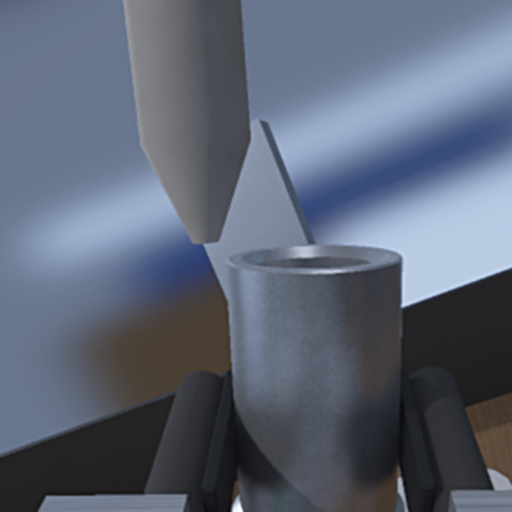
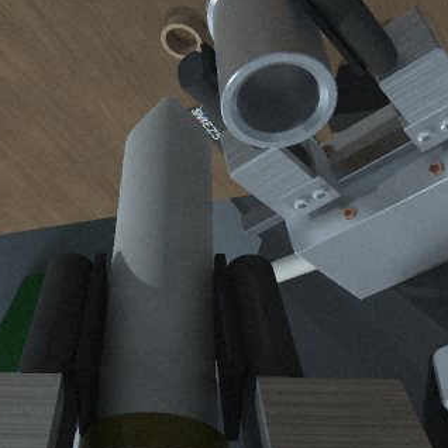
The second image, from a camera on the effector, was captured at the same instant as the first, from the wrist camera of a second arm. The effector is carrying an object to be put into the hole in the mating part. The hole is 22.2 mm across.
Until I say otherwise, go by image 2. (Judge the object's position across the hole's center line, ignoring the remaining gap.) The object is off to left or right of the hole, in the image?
Left
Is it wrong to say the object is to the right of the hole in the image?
Yes
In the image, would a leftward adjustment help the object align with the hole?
No
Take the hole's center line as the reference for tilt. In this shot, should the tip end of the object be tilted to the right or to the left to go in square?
It should be tilted to the left.
